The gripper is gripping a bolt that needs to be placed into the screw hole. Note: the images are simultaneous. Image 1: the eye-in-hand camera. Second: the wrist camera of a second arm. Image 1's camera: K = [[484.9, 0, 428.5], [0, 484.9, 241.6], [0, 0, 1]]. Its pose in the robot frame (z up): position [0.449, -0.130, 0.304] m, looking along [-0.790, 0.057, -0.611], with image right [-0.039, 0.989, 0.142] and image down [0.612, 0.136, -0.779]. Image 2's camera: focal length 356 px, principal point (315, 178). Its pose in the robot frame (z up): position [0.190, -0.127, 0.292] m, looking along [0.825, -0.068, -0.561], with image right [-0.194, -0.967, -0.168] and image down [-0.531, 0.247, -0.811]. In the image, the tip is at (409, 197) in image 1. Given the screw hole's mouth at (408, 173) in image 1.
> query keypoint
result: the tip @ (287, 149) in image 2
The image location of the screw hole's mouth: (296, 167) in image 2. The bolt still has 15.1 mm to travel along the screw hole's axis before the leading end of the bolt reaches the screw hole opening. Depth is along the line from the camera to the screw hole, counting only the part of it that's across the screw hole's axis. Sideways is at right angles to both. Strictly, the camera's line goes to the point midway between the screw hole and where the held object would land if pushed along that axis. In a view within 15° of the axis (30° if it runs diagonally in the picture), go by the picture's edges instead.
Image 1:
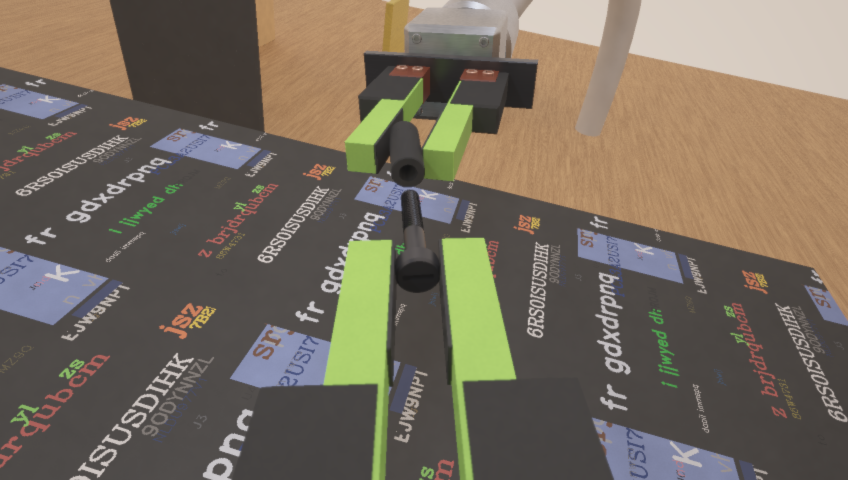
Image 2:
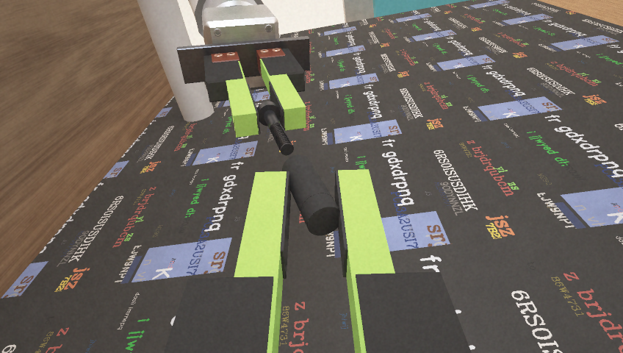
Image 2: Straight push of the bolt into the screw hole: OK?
Not yet. Shift the bolt 1 mm toward the viewer. Then push it straight in.
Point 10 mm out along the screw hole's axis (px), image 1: (409, 187)
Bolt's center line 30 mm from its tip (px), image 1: (415, 254)
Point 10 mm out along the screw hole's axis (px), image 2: (289, 154)
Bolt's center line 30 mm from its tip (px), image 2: (271, 119)
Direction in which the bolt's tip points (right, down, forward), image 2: [0.32, 0.54, -0.78]
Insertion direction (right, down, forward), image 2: [0.32, 0.54, -0.78]
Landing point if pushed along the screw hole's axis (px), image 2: (297, 168)
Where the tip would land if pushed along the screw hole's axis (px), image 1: (407, 174)
